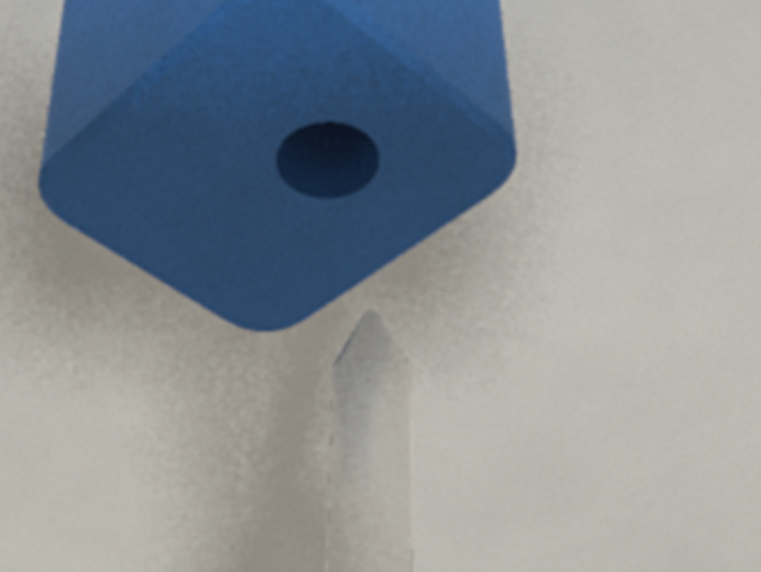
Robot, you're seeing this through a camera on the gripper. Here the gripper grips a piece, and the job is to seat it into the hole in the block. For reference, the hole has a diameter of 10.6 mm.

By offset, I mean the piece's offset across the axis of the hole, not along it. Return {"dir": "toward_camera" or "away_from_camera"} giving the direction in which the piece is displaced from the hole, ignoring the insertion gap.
{"dir": "away_from_camera"}
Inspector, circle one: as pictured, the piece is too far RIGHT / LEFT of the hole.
Right
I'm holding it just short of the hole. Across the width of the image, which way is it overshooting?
To the right.
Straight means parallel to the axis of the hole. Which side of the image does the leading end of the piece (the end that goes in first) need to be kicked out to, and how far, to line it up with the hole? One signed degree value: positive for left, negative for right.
1.9°
